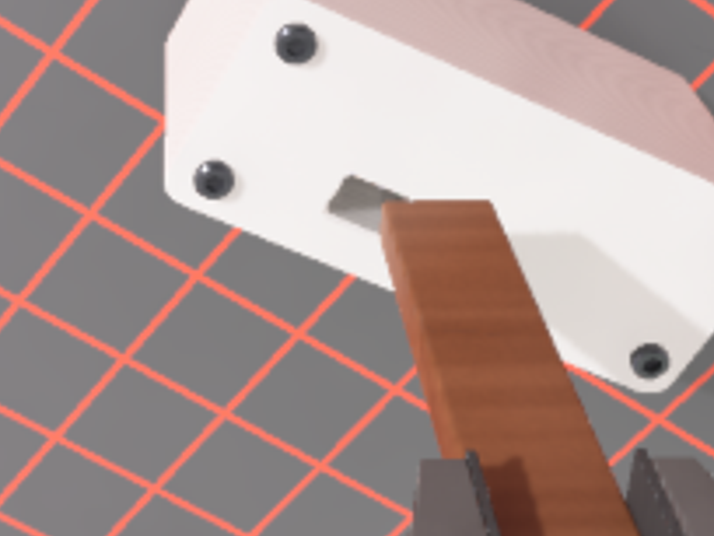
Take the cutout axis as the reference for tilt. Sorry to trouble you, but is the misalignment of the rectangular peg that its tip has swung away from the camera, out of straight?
Yes
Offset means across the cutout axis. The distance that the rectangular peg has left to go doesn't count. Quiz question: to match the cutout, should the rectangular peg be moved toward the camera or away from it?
Away from it
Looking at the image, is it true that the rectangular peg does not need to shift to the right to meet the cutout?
Yes
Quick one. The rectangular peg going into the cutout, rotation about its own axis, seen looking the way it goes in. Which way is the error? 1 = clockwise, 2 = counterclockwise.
2
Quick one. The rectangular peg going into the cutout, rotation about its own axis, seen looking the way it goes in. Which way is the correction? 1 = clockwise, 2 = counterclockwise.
1
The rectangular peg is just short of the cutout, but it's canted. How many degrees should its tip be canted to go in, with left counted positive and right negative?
-2°
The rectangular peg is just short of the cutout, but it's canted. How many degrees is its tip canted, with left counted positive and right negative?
+2°
